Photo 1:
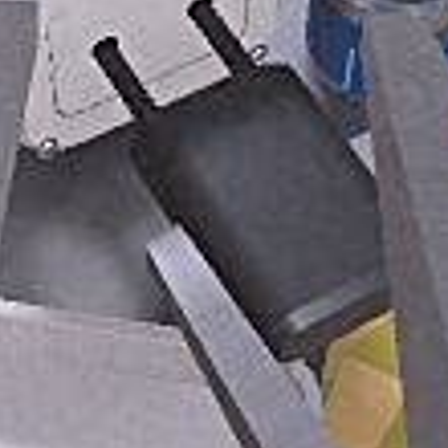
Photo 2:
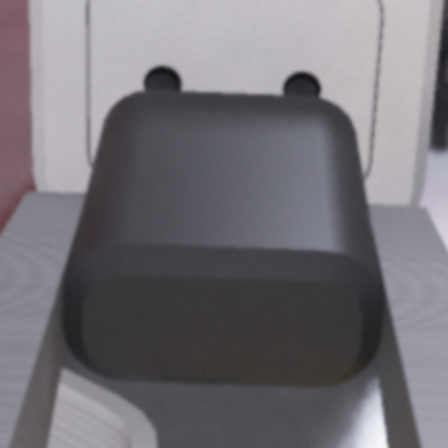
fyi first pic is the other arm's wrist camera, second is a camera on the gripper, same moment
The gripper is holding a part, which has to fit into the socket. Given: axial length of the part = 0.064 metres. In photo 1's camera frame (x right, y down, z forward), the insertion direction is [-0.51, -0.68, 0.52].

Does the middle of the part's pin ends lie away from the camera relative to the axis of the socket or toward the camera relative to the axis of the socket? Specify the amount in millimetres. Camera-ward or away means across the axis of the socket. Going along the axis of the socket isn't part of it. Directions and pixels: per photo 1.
0.3 mm away
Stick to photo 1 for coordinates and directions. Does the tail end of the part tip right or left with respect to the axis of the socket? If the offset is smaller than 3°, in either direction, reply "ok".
ok
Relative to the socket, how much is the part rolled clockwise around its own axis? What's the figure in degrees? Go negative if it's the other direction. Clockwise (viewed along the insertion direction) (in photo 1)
0
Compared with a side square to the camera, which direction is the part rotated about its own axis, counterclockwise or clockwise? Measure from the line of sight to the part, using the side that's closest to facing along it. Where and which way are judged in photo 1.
clockwise
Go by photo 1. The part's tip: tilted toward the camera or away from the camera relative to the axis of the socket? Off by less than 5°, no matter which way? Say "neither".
neither
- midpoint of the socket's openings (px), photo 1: [152, 27]
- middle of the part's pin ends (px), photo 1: [152, 29]
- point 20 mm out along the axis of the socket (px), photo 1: [210, 109]
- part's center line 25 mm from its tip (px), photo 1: [225, 133]
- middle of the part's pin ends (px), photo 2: [231, 89]
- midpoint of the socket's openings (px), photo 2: [232, 86]
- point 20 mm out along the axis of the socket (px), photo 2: [230, 144]
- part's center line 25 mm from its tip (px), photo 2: [228, 164]
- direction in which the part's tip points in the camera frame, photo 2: [-0.01, -0.42, 0.91]
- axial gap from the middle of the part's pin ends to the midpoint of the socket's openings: 0.2 mm
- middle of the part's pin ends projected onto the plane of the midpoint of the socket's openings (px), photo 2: [231, 89]
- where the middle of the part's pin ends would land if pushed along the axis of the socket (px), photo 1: [152, 28]
